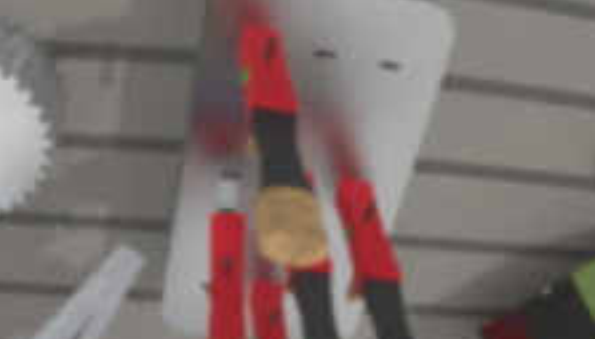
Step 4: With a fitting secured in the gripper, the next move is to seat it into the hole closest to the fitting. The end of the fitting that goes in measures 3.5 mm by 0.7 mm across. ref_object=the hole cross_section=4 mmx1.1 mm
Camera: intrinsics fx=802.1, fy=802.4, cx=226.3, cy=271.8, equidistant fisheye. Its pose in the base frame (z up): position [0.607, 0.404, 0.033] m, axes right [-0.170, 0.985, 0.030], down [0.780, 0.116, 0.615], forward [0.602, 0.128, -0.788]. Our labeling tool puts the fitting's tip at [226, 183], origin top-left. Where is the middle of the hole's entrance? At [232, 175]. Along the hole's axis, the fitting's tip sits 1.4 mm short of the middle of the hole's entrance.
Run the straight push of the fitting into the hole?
Not yet. Tilt the fitting's tail end 2 degrees to the right and 14 degrees nearer to the camera, pivoting on its leading end. Twist it 9 degrees clockwise, as seen from its tail end. Shift the fitting 1.1 mm to the right and 0.8 mm nearer to the camera. Then slide it straight in.

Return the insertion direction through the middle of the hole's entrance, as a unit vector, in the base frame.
[0.00, 0.00, -1.00]

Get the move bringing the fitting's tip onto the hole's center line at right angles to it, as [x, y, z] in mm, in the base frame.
[-1.0, 0.9, 0.0]

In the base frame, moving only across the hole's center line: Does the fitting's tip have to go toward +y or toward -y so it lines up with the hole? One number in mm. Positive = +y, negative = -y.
0.9

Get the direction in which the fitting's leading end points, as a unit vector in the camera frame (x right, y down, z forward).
[0.00, -0.78, 0.62]

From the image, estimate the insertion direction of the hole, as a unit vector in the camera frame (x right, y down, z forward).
[-0.03, -0.61, 0.79]

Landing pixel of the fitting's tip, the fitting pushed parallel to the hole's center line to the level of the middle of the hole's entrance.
[226, 179]
